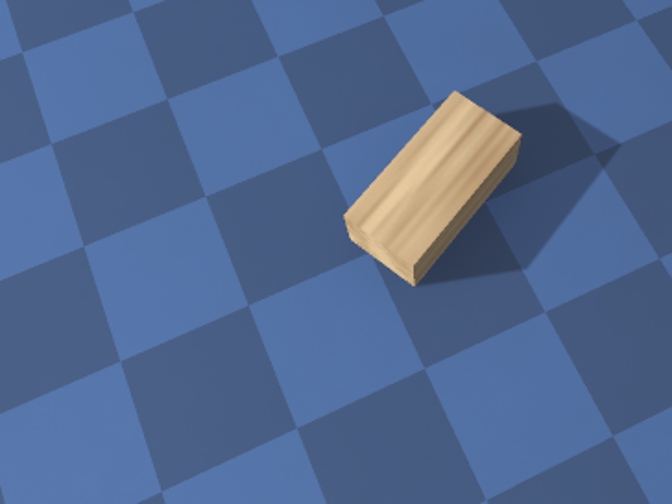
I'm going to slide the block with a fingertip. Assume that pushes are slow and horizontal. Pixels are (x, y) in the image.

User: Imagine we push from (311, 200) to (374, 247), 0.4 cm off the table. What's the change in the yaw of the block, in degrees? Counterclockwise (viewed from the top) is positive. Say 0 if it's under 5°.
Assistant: 25

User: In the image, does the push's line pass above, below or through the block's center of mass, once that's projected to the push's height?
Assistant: Below it
